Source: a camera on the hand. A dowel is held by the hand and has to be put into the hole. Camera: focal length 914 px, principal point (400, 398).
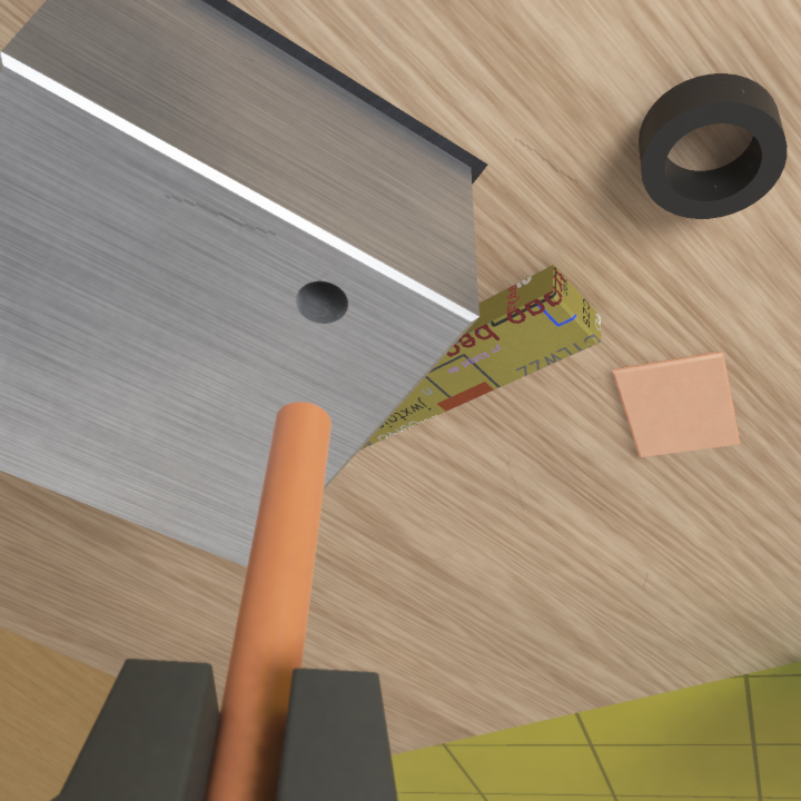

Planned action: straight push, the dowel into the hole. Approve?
Yes. It's lined up and straight, so slide it straight in.
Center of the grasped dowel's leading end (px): (303, 422)
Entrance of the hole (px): (322, 302)
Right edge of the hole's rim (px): (347, 307)
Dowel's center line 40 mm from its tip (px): (250, 764)
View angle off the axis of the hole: 37°
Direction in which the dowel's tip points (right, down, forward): [0.03, -0.68, 0.74]
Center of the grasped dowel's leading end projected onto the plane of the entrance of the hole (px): (321, 302)
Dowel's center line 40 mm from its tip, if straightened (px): (250, 764)
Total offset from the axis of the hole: 0.1 mm
